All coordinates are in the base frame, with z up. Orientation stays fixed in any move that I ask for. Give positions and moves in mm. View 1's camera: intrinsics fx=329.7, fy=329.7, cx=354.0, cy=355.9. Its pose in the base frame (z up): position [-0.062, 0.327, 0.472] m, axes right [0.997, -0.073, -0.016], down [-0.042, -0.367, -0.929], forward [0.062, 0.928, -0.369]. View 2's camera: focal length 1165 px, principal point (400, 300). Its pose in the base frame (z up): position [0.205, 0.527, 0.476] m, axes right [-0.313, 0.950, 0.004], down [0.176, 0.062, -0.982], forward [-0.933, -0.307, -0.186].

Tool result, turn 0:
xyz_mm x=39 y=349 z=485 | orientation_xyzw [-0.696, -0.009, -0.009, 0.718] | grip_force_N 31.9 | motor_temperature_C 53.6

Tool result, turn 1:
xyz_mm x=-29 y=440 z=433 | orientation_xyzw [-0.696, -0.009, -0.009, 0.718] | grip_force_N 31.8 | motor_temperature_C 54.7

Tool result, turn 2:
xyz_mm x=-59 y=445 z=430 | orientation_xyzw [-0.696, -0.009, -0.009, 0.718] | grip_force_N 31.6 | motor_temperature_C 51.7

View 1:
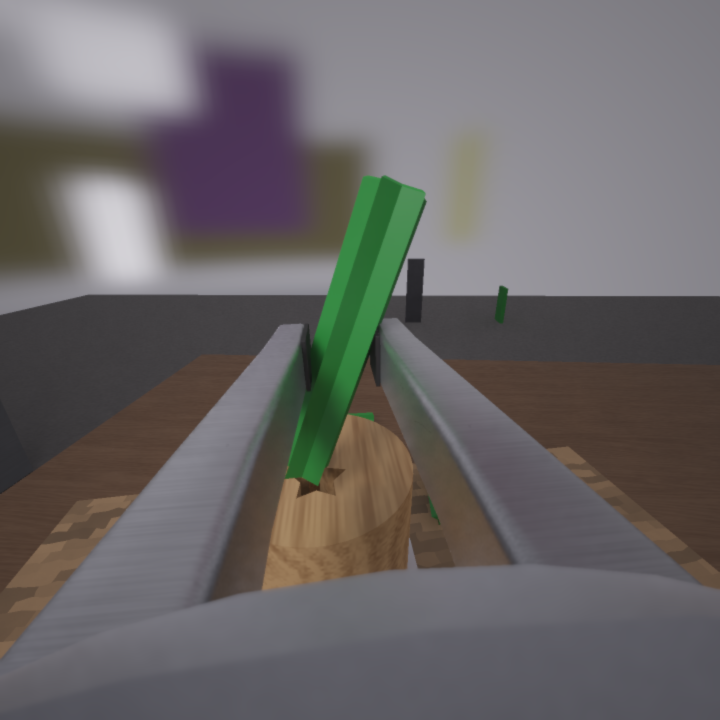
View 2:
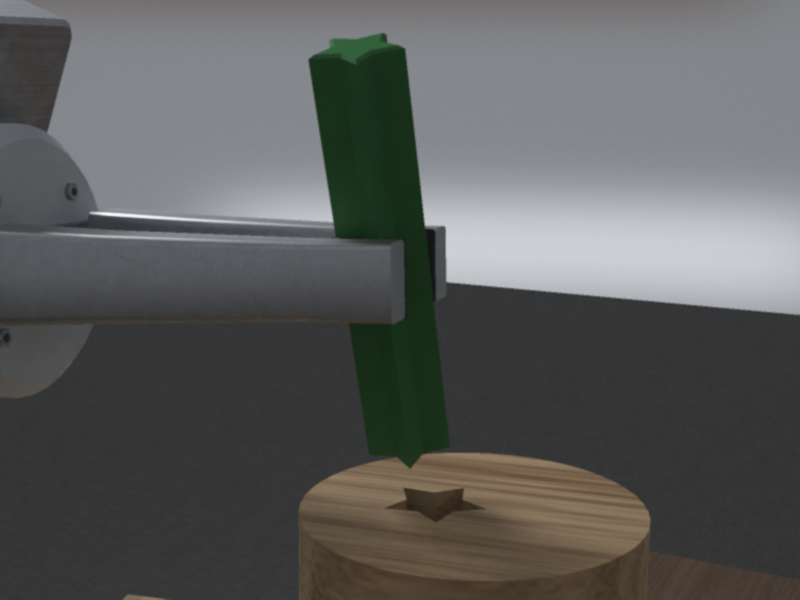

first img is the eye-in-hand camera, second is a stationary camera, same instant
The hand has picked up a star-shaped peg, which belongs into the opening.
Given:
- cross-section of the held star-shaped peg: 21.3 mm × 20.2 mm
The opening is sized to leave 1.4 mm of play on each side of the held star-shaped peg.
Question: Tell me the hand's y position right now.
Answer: 445
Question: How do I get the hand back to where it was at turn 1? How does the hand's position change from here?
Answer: x=30 y=-5 z=3
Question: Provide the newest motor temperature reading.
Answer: 51.7 C
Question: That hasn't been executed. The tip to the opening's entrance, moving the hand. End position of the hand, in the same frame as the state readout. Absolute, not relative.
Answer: x=-54 y=454 z=417
